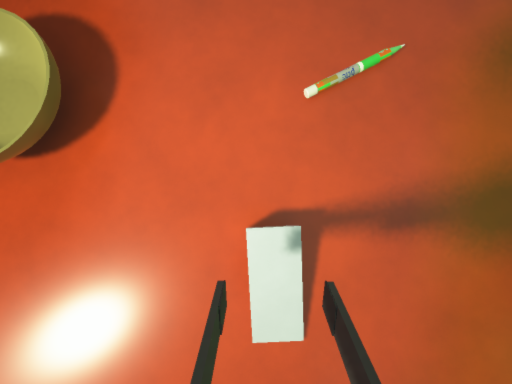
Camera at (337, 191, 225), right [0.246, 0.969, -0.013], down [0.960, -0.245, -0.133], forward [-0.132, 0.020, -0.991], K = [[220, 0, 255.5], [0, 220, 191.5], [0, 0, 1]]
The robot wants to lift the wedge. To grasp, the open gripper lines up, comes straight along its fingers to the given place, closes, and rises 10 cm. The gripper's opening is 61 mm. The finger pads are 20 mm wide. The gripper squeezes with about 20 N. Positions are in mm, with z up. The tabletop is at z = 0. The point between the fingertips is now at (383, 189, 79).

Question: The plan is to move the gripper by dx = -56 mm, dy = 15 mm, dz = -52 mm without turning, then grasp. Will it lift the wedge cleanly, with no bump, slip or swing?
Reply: No

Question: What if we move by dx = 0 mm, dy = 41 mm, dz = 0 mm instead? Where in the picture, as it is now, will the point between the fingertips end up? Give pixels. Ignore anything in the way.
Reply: (336, 276)

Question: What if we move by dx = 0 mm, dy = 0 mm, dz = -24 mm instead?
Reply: (272, 282)

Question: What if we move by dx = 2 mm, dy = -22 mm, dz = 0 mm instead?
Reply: (242, 305)

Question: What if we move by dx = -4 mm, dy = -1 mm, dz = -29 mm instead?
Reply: (269, 276)

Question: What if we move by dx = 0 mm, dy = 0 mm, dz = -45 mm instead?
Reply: (270, 275)

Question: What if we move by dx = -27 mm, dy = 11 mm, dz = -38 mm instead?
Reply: (275, 241)

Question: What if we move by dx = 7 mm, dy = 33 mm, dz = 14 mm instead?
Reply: (335, 298)
